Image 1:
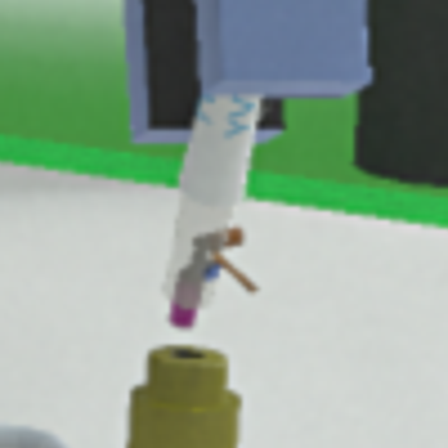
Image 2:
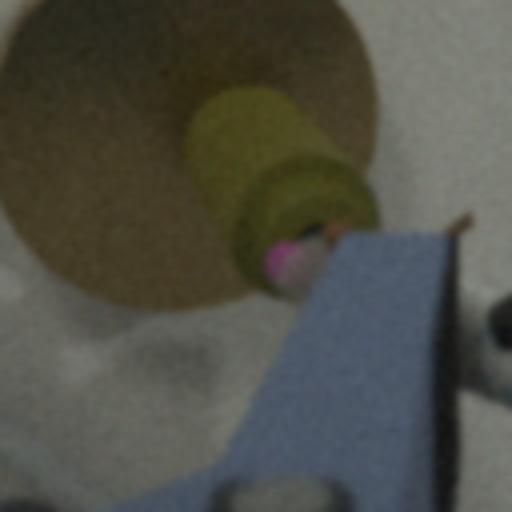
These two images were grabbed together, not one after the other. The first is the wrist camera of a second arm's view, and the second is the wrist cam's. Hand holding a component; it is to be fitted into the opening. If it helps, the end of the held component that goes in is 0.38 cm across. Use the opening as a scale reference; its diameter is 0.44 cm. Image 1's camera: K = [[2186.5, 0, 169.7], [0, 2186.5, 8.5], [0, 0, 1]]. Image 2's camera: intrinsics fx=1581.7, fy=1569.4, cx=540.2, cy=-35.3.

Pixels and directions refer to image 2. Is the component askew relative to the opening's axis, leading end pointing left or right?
left

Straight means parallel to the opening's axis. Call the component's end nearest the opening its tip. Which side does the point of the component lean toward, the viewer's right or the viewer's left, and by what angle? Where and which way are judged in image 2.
The viewer's left, 22°

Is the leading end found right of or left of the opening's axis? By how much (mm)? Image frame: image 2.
left, 4.1 mm
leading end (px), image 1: [181, 321]
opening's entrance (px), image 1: [188, 354]
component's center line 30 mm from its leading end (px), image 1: [223, 132]
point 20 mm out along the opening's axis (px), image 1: [197, 207]
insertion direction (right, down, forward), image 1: [-0.06, 0.99, 0.09]
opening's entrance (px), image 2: [318, 246]
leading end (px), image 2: [283, 261]
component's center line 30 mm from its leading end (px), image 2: [495, 348]
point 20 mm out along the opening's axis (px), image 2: [370, 317]
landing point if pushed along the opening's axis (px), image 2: [276, 250]
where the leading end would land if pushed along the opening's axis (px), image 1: [179, 347]

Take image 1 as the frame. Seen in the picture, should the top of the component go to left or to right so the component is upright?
left
